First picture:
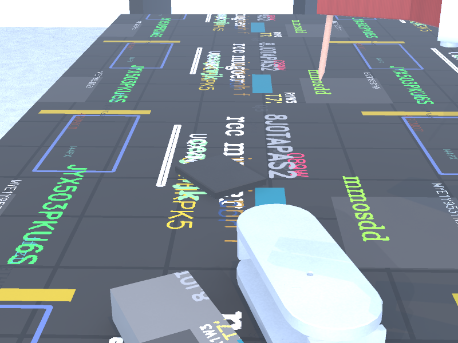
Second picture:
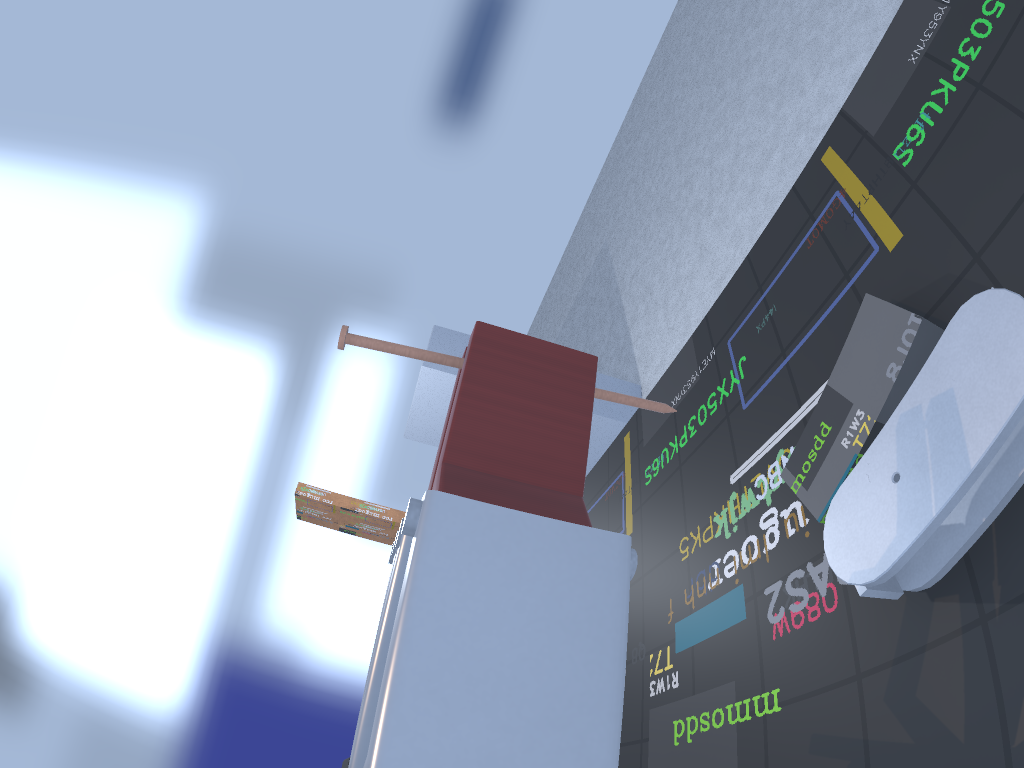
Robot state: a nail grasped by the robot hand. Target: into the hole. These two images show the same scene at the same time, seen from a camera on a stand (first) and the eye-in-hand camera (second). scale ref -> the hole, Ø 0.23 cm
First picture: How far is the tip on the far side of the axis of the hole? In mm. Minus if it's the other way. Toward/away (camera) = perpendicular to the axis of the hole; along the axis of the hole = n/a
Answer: -0.1
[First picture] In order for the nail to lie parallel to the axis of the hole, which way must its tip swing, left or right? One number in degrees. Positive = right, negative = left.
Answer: 6
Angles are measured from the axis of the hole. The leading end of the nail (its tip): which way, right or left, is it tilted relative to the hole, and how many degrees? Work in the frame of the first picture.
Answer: Left, 6°
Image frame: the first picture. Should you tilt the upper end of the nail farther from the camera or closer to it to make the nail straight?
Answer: closer
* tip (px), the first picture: (319, 81)
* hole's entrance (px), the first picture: (310, 273)
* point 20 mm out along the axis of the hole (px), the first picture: (312, 222)
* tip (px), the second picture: (676, 411)
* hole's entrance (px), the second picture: (895, 477)
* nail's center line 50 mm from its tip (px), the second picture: (424, 355)
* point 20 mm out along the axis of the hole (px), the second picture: (846, 462)
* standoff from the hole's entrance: 68.3 mm
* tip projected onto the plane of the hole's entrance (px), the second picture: (895, 477)
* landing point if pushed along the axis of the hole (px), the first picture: (309, 273)
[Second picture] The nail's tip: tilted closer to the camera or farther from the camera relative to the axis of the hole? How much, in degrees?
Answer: farther, 5 degrees
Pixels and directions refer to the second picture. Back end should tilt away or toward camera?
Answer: away
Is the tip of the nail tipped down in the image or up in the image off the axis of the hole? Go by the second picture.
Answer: up
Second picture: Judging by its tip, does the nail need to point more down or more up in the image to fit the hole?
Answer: down
